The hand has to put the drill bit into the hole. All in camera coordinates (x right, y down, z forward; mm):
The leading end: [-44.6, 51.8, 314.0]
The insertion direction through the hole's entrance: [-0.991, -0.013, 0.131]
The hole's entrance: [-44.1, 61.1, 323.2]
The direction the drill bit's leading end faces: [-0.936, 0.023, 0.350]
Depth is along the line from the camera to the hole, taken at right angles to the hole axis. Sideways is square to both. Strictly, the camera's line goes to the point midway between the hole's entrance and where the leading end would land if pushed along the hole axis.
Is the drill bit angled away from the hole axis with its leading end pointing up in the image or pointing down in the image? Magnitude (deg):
0°

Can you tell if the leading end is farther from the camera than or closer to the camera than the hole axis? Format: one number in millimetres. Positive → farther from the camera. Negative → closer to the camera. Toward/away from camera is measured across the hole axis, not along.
-10.7

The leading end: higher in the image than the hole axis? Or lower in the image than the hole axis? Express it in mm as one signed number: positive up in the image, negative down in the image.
+7.4

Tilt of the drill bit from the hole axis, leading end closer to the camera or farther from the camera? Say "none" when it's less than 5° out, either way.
farther
